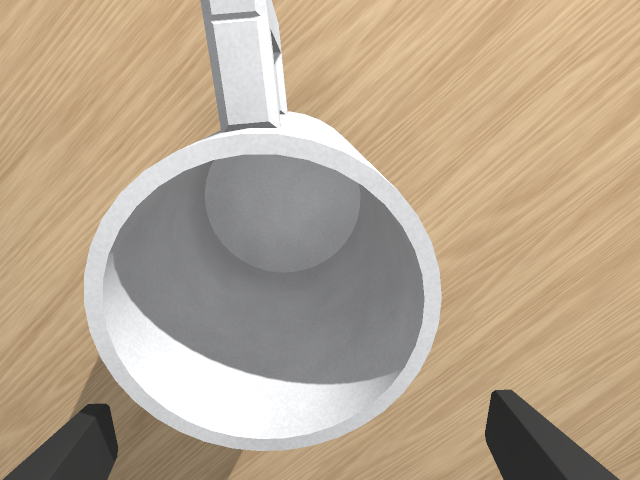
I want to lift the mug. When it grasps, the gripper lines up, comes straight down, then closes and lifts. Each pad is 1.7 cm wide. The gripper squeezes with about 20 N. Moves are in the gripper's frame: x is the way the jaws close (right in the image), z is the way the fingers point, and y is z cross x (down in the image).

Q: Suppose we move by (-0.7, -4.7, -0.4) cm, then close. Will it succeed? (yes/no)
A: yes

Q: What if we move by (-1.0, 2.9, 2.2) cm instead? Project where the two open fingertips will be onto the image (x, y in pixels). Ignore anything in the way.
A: (126, 447) and (419, 435)

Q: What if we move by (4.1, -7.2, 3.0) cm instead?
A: (269, 126) and (618, 124)

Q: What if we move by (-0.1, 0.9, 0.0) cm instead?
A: (114, 454) and (478, 440)
